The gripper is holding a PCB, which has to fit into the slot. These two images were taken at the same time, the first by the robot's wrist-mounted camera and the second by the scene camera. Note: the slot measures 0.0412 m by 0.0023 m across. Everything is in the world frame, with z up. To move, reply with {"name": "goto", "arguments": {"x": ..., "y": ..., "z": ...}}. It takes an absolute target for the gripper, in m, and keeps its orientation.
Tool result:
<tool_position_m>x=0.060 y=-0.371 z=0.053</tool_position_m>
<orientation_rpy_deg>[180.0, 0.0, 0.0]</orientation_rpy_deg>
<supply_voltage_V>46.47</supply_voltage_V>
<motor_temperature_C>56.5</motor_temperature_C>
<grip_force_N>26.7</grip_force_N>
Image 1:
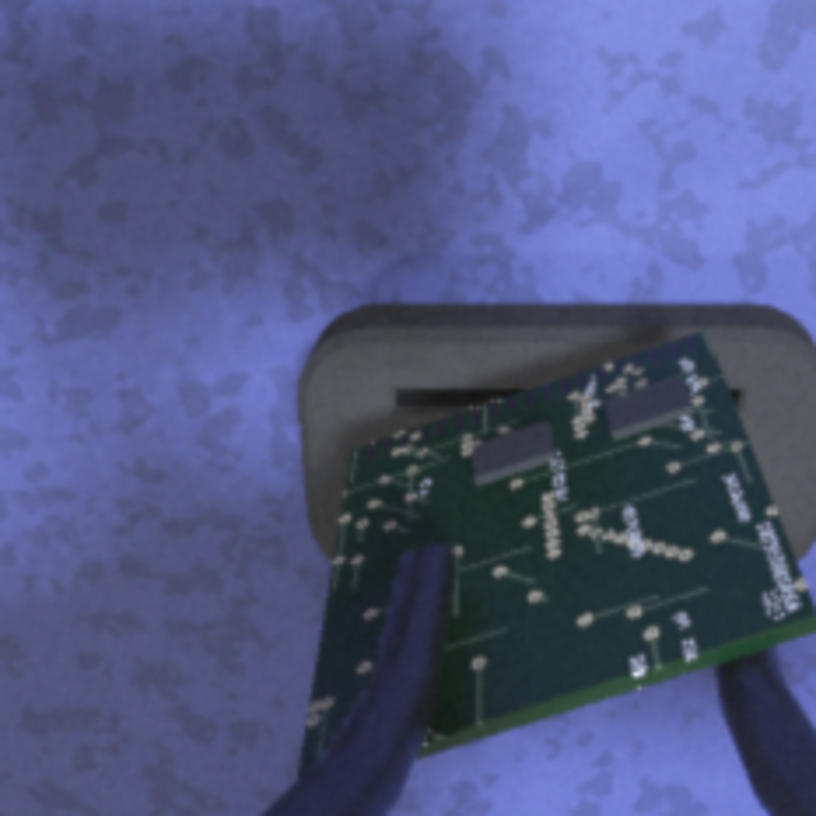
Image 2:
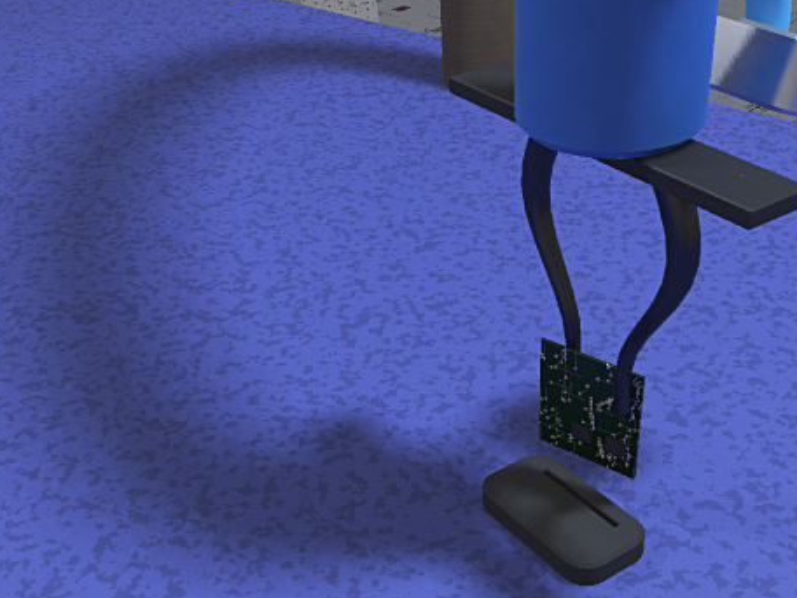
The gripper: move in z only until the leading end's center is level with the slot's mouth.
{"name": "goto", "arguments": {"x": 0.060, "y": -0.371, "z": 0.040}}
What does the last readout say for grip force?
26.7 N
